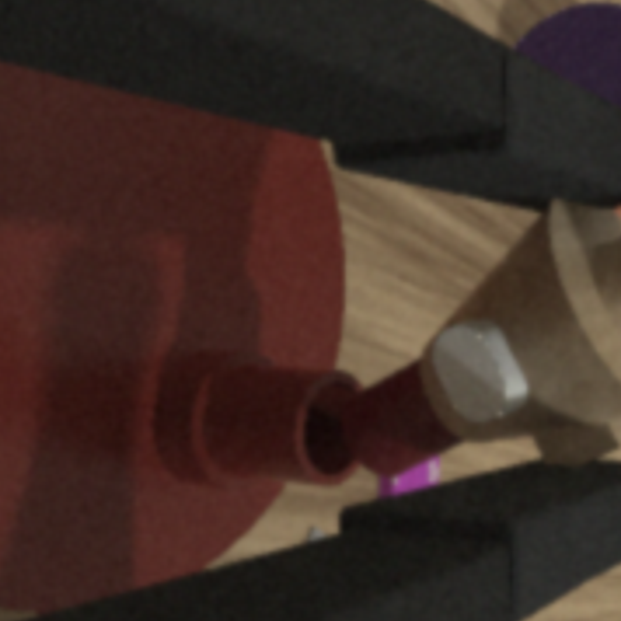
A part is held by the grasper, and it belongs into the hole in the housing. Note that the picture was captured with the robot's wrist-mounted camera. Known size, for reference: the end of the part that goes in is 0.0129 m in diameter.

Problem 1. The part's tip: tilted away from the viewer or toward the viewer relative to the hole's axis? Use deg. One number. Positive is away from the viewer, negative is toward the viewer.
7
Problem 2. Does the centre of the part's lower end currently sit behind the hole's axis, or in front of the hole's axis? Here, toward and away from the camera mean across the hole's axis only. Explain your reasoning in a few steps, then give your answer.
Tip at [375, 436], hole at [335, 428]
Gap along the axis ≈ 8.9 mm
Pushed straight in, it lands at [324, 431]
Its miss has a component of 10.9 px toward the viewer
Scale that way ≈ 4.5 px/mm
Offset = 10.9 / 4.5 = 2.4 mm
So: in front
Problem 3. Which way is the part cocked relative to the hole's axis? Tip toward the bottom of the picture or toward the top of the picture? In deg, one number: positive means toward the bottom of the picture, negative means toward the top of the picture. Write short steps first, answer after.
Tip at [375, 436]
30 mm back along its center line: [543, 345]
If it were straight, that would be at [568, 452]
The difference has a component of 104.7 px toward the top of the picture
At about 7.84 px/mm, that's 104.7 / 7.84 = 13.4 mm
Its rear end leans asin(13.4 / 30) = 27° that way, so its tip points toward the bottom of the picture
So: 27
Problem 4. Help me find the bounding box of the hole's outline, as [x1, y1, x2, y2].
[303, 380, 365, 476]
